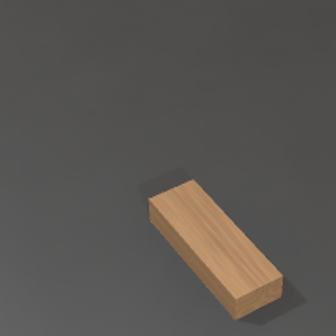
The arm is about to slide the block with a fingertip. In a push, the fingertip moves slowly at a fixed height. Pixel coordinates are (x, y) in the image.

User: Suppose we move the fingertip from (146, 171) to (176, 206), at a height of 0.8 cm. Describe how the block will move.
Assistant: It slides along with almost no turn.
